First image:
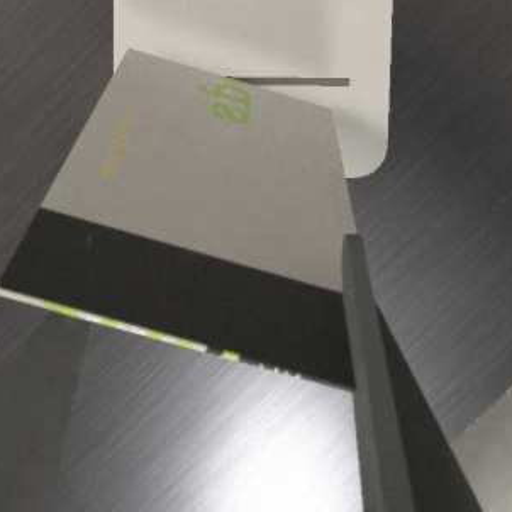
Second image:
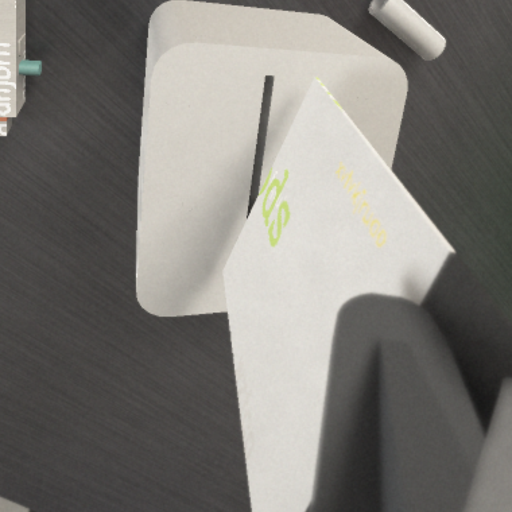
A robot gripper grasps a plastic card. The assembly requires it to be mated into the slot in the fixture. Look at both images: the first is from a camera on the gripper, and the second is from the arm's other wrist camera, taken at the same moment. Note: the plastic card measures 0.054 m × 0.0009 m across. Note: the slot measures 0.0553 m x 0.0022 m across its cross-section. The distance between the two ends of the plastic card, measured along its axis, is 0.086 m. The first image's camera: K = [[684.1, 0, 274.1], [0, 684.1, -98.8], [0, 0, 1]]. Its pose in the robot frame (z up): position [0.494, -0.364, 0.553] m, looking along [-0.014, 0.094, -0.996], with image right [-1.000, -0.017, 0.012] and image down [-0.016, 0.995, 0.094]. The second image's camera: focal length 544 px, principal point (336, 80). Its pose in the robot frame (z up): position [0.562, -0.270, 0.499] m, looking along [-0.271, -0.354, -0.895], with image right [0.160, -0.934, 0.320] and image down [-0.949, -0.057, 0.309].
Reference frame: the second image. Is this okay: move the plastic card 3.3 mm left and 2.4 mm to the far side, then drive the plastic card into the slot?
No. Swing the plastic card's tail end 3° right, pivoting on its leading end. Twist it 17° counterclockwise, as seen from its tail end. Then make that move, and guide it straight in.
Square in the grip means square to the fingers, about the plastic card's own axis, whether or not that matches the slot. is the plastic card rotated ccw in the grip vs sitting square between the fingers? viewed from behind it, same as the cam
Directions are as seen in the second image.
no
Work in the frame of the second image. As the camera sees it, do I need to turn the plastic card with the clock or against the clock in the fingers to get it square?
against
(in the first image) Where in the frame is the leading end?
(230, 79)
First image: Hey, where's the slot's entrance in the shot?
(244, 81)
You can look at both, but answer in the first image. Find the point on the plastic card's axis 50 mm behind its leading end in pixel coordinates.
(215, 191)
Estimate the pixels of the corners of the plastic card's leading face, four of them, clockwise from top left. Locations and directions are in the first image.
(133, 48), (325, 106), (324, 109), (132, 52)
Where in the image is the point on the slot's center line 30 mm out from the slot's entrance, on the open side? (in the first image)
(240, 129)
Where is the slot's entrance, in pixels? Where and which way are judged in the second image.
(255, 182)
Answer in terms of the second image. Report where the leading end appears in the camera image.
(268, 177)
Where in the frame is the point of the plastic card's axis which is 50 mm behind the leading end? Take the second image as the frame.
(317, 327)
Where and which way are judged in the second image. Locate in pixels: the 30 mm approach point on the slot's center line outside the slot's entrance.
(284, 254)
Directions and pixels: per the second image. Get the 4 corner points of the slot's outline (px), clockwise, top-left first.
(265, 76), (274, 76), (247, 276), (238, 277)
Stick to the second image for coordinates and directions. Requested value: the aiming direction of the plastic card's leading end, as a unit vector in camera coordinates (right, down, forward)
[-0.27, -0.31, 0.91]
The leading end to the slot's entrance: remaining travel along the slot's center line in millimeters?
4.3 mm
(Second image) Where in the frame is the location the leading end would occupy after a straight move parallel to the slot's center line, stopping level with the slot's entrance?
(265, 168)
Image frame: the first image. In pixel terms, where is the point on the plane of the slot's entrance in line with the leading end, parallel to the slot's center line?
(231, 73)
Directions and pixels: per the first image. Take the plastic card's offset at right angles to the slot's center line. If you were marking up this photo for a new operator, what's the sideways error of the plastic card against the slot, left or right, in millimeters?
Left, 3.8 mm
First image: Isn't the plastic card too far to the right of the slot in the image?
No
